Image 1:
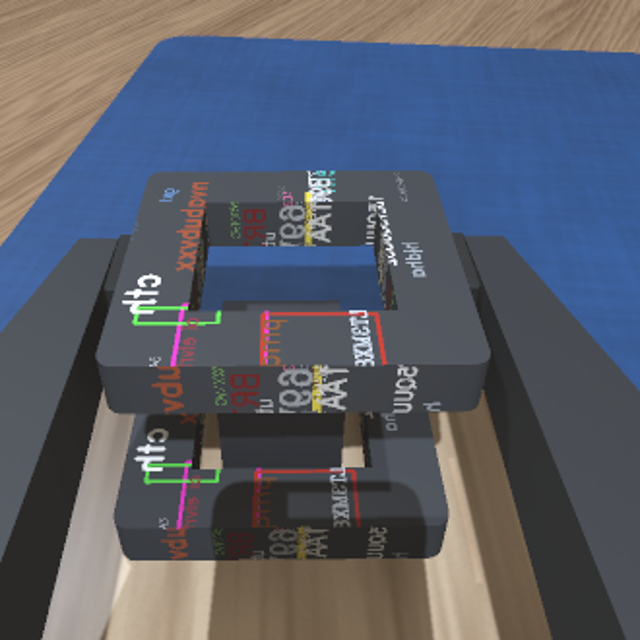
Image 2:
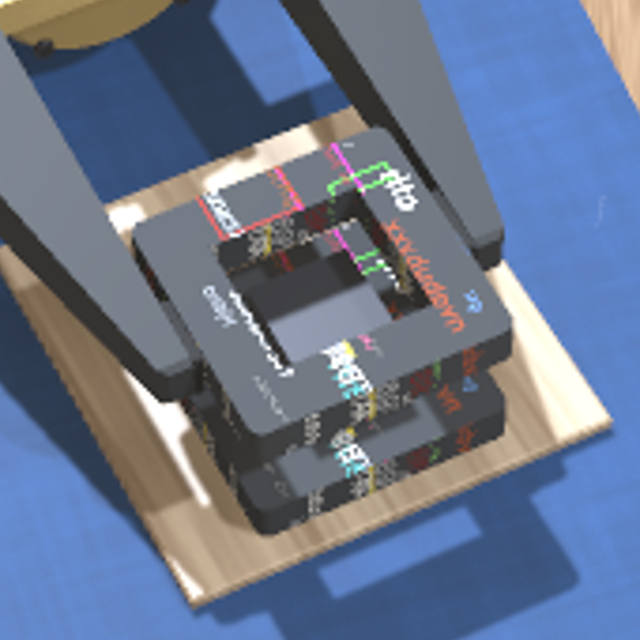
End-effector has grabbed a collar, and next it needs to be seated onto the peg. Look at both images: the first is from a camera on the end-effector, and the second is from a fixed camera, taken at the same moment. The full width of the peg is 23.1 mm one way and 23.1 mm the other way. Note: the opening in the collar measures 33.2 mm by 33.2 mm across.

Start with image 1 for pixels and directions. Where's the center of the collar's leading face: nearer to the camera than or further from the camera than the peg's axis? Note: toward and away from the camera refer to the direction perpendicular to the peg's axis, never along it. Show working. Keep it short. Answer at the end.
Image 1: leading end at [291, 296], peg at [280, 339]
Image 2: leading end at [321, 306], peg at [321, 308]
Let g be the gap along the axis, d the offset away from image 1's camera, and s the offset to the right in image 1
s ≈ 2.1 mm
In image 1 it looks 7.8 mm out along the axis: 0.75 g + 0.66 d - 0.01 s = 7.8
In image 2 it looks 0.4 mm out along the axis: 0.6 g - 0.72 d - 0.35 s = 0.4
Solving: g = 6.8 mm, d = 4.1 mm
So: further
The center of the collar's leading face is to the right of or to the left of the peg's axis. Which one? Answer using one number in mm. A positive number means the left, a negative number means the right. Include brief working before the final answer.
Leading end at [291, 296], peg at [280, 339]
Gap along the axis ≈ 6.8 mm
Pushed straight on, it lands at [291, 325]
Its miss has a component of 11.1 px to the right
Scale that way ≈ 5.3 px/mm
Offset = 11.1 / 5.3 = 2.1 mm
So: -2.1
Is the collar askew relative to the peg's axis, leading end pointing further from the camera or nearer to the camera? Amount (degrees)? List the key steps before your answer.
If it were straight, the collar would be seen about 52° from end-on
It's seen about 52° from end-on
Its rear end leans 52 - 52 = 0°
So: 0°
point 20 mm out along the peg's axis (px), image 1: [279, 250]
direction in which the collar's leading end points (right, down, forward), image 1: [0.00, 0.77, 0.63]
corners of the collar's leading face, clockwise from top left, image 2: [129, 257], [382, 155], [517, 356], [255, 468]
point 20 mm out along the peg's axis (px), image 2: [320, 248]
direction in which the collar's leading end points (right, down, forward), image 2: [0.02, 0.53, 0.85]
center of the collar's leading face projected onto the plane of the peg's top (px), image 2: [321, 326]
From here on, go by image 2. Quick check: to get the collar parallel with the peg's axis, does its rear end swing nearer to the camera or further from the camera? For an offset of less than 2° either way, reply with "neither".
neither
